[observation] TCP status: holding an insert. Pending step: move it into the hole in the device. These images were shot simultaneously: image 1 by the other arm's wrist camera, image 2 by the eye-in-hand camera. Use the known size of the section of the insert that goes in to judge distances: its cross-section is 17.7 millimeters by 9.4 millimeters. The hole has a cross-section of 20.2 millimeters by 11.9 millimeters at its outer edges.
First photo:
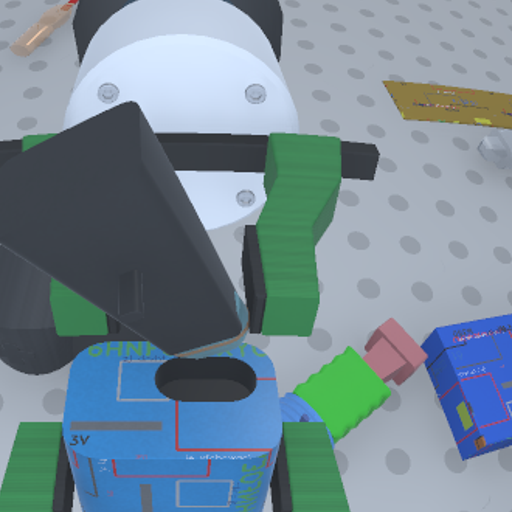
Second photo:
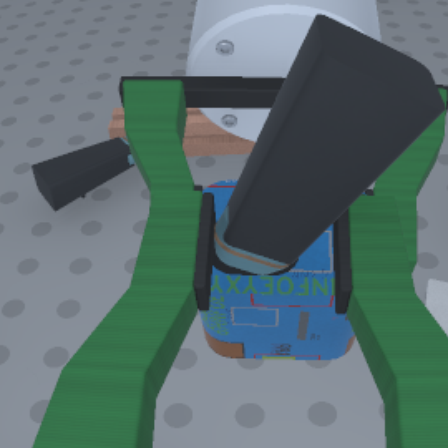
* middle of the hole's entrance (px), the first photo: [206, 378]
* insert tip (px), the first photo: [215, 338]
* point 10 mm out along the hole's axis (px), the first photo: [208, 342]
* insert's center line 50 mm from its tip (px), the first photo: [68, 175]
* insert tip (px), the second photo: [243, 257]
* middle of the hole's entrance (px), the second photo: [253, 251]
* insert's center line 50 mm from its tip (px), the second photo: [375, 69]
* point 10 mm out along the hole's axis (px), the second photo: [253, 227]
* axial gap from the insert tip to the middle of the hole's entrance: 5.9 mm
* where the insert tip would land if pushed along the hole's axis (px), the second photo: [244, 271]
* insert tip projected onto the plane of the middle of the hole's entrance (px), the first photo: [213, 359]

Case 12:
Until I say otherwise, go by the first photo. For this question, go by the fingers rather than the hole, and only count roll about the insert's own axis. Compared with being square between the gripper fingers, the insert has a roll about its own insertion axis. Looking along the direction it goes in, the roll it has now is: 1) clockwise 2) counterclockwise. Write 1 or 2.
2

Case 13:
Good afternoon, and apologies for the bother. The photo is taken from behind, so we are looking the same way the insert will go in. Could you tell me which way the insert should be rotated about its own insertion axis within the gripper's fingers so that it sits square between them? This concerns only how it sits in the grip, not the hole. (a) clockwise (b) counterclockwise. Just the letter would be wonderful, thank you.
a

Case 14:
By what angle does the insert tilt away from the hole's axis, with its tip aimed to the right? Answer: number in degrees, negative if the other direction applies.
25

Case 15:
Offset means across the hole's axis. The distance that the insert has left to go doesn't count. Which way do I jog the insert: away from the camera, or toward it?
toward

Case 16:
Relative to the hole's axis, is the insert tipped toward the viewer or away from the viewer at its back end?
toward

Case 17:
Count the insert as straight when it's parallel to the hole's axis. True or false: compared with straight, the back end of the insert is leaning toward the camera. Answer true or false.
true

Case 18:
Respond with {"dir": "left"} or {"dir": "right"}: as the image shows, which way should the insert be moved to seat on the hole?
{"dir": "left"}

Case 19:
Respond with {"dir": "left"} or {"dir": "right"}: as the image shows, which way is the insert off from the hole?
{"dir": "right"}

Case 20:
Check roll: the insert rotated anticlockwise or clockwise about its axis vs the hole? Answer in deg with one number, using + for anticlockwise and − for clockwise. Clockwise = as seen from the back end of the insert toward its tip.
0
